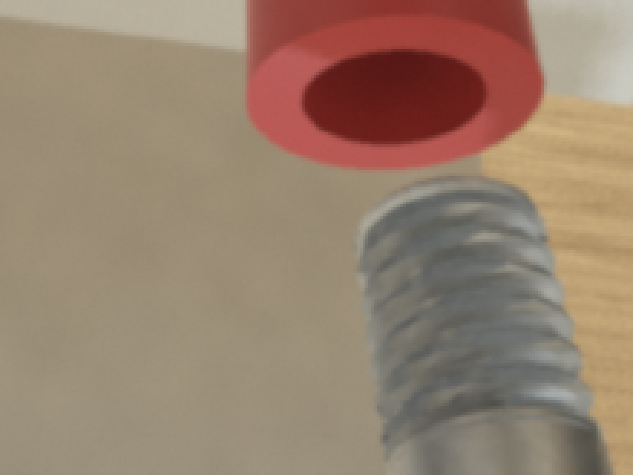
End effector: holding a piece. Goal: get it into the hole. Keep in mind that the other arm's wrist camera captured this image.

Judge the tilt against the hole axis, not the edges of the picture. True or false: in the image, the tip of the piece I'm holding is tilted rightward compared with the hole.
False
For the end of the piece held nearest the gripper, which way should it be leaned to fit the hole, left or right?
left
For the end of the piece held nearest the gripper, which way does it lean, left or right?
right
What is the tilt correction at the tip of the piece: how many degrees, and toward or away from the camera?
6° toward the camera
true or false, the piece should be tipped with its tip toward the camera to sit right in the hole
true
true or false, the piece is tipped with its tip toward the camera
false
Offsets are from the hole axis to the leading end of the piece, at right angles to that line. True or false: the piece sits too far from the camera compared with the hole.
True
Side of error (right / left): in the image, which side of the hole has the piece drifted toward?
Right
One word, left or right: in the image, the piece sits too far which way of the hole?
right
